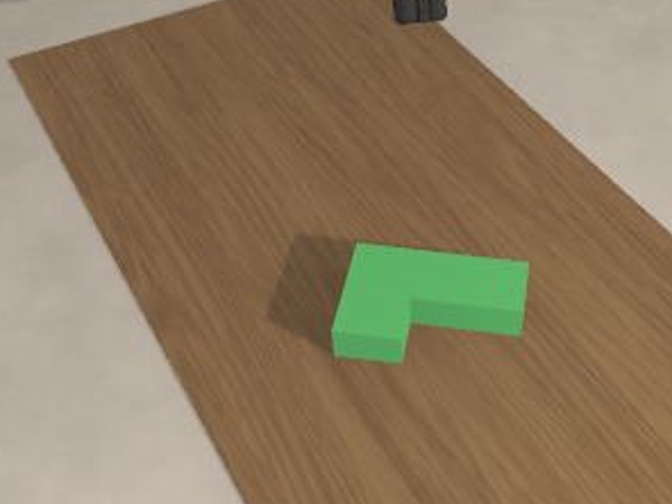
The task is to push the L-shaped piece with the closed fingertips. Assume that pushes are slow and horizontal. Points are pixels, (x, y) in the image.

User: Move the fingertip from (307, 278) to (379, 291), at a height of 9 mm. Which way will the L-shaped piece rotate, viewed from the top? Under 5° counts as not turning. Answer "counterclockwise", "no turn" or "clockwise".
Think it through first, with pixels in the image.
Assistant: In the image, it goes mostly right.
The center of mass is at (423, 297).
The push's line passes through the center of mass.
Pushing right, through the center of mass, slides it with almost no turn.
Answer: no turn
